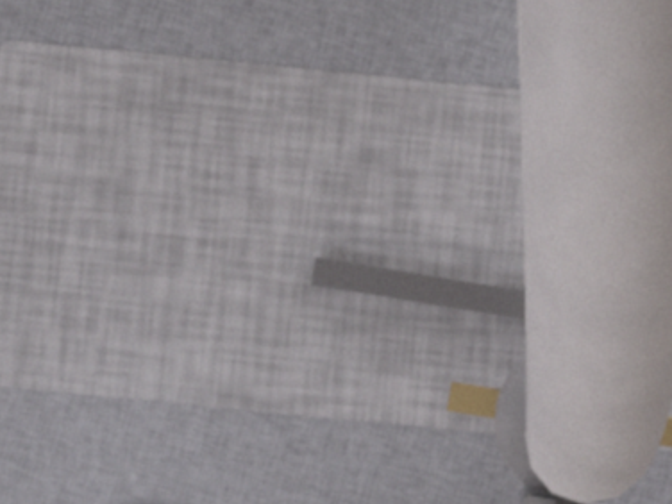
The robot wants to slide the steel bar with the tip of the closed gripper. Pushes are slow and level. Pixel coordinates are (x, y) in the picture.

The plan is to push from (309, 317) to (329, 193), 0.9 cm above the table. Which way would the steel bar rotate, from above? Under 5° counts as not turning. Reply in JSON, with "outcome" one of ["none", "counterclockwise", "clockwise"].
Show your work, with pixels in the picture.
In the picture, it goes mostly up.
The center of mass is at (462, 295).
The push's line passes left of the center of mass.
Pushing up, left of the center of mass, turns it clockwise.
Answer: {"outcome": "clockwise"}
